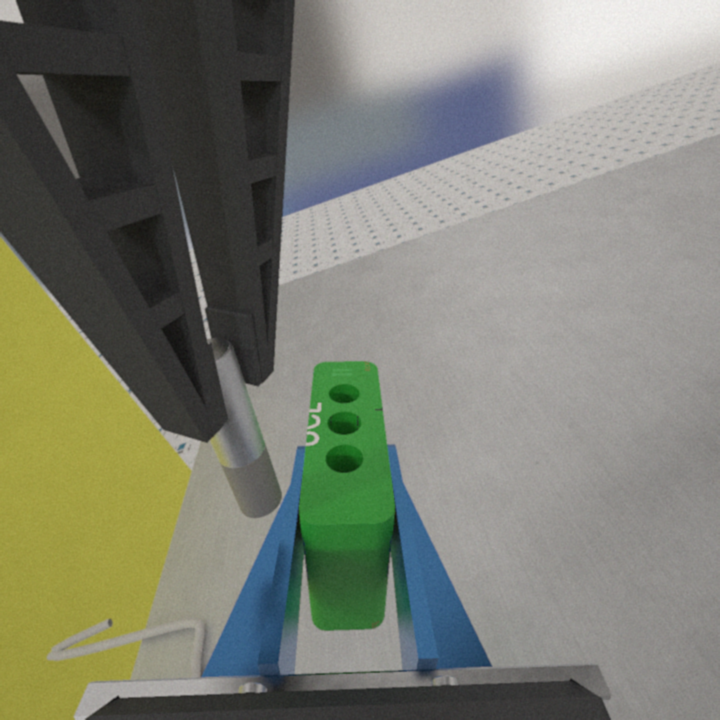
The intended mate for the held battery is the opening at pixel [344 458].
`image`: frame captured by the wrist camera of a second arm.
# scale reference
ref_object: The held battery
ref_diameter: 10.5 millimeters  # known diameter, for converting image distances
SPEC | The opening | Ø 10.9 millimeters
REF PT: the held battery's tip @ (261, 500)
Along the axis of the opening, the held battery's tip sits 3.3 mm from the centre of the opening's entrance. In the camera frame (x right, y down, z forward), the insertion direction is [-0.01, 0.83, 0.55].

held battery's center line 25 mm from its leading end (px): (232, 425)
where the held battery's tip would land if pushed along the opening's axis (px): (263, 509)

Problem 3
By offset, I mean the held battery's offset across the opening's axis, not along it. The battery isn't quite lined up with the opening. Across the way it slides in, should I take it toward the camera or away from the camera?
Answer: away

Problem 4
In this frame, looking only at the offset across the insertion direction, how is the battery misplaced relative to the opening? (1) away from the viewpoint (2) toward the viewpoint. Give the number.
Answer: 2

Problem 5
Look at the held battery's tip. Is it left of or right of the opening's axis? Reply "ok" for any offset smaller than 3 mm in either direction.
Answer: left

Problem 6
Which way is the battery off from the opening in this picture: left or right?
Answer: left

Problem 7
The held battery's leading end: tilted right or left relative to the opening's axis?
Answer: right
